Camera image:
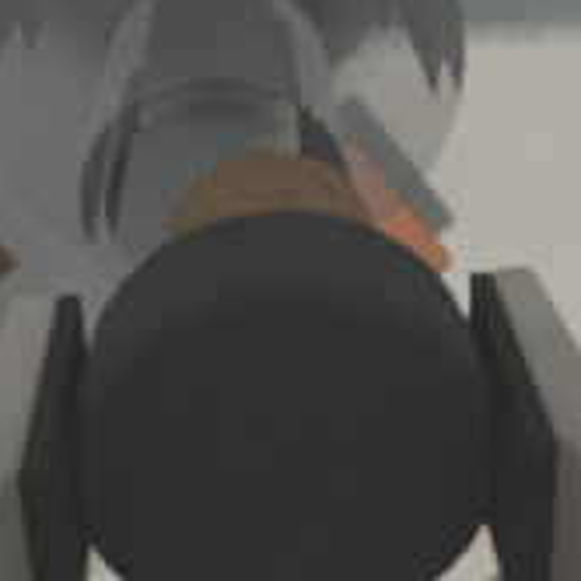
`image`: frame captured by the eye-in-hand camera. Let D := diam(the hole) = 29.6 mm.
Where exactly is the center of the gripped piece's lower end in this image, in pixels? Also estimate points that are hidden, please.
(270, 244)
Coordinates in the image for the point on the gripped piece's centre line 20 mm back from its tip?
(277, 334)
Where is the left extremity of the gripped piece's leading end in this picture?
(166, 249)
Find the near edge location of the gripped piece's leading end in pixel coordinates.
(268, 150)
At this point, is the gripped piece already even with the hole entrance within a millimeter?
No
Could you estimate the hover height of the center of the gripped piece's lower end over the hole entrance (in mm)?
10
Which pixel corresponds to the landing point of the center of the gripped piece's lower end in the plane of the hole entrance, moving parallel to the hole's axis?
(268, 206)
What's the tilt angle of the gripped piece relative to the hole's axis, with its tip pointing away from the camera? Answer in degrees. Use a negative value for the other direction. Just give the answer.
0
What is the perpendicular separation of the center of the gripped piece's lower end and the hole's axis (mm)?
7
